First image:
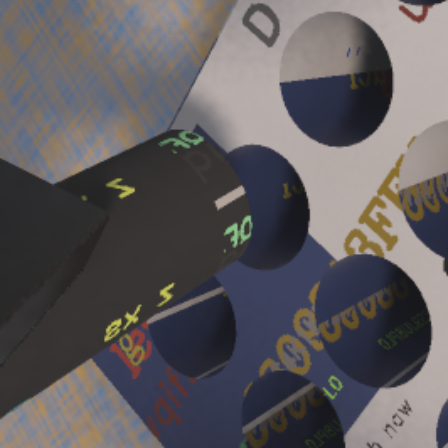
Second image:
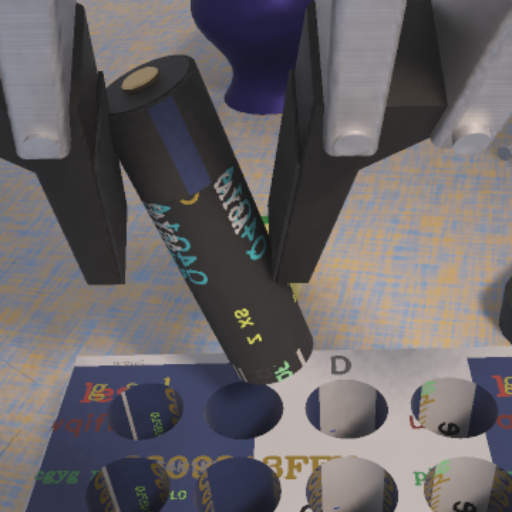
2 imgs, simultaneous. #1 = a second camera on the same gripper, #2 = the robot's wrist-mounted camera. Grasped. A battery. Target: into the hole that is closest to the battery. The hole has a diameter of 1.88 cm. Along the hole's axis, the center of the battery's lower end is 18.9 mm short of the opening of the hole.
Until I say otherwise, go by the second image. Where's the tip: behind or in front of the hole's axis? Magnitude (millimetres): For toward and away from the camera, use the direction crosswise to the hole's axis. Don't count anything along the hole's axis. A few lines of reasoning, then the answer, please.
The second image: tip at (273, 353), hole at (243, 409)
The first image: tip at (199, 196), hole at (257, 207)
Let g be the gap along the axis, d the offset away from the second image's camera, and s the offset to the right in the second image
s ≈ 7.9 mm
In the second image it looks 11.2 mm out along the axis: 0.69 g + 0.72 d - 0.02 s = 11.2
In the first image it looks -3.5 mm across the axis (down is positive): -0.75 d - 0.66 s = -3.5
Solving: g = 18.8 mm, d = -2.3 mm
Answer: 2.3 mm in front

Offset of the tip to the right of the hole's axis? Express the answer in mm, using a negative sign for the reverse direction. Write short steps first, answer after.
Tip at (273, 353), hole at (243, 409)
Gap along the axis ≈ 18.9 mm
Pushed straight in, it lands at (278, 413)
Its miss has a component of 33.8 px to the right
Scale that way ≈ 4.27 px/mm
Offset = 33.8 / 4.27 = 7.9 mm
Answer: 7.9

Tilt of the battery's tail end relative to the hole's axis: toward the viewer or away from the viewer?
toward
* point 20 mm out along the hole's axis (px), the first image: (159, 238)
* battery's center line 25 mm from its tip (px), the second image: (231, 268)
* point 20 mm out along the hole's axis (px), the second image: (235, 346)
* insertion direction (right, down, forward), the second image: [0.13, 0.75, 0.65]
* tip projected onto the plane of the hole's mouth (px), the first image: (288, 171)

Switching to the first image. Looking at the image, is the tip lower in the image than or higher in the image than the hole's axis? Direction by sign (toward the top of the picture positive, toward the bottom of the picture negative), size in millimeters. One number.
3.6

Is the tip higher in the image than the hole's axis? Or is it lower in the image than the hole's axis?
higher
